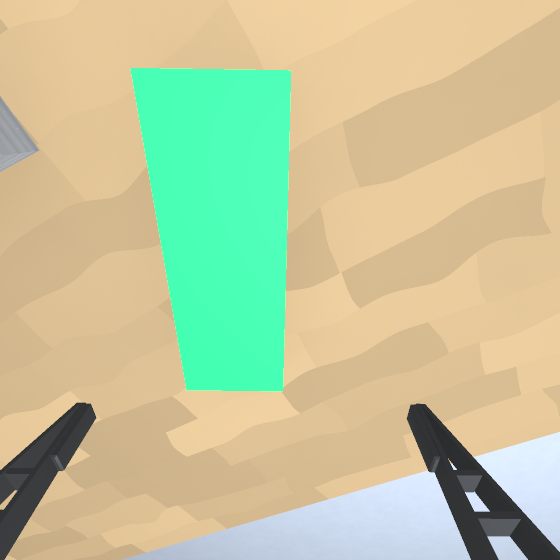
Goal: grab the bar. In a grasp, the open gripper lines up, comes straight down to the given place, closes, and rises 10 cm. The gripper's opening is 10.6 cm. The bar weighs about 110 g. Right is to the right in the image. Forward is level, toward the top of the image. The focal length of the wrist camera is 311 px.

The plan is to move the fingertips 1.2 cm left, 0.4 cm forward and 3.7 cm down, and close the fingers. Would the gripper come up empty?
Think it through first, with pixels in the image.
Open fingertips: (110, 333) and (352, 334)
Their height above the table: 1.6 cm
Way in: clear.
The fingers overlap it by 0.5 cm from their tips.
Width at the pads: 4.4 cm
Once gripped, the pads press on it head-on.
Weight: about 110 g
Center of mass: (229, 258), 3.3 cm horizontally from the middle of where it's gripped
The pads can hold that.
Answer: No.

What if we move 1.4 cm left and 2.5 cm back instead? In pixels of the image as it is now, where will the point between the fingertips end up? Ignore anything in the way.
(217, 456)

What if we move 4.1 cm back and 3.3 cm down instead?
(260, 412)

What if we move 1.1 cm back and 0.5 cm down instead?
(253, 420)

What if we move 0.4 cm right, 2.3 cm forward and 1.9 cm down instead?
(263, 320)

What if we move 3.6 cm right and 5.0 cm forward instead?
(380, 278)

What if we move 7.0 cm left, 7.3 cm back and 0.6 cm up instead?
(93, 539)

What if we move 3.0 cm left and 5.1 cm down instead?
(198, 321)
